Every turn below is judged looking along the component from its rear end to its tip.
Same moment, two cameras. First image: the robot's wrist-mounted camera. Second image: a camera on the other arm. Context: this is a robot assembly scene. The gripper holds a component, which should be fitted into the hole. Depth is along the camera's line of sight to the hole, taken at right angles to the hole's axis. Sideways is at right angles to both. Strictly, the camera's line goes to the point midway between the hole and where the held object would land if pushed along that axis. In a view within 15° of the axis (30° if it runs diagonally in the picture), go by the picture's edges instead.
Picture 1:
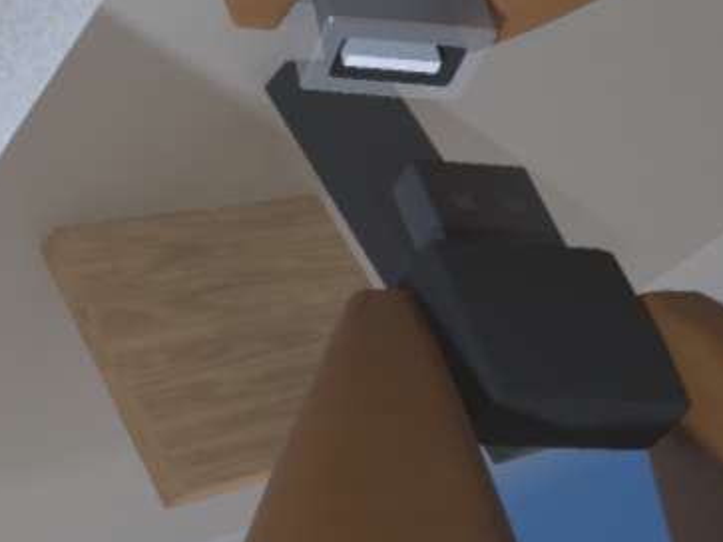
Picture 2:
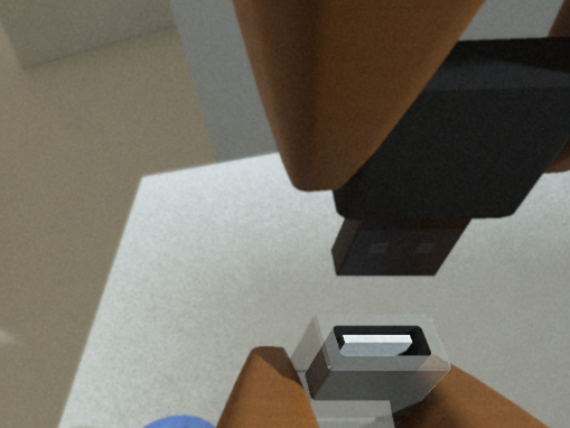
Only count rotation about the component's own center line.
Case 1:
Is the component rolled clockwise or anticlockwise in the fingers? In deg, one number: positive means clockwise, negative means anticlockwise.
10
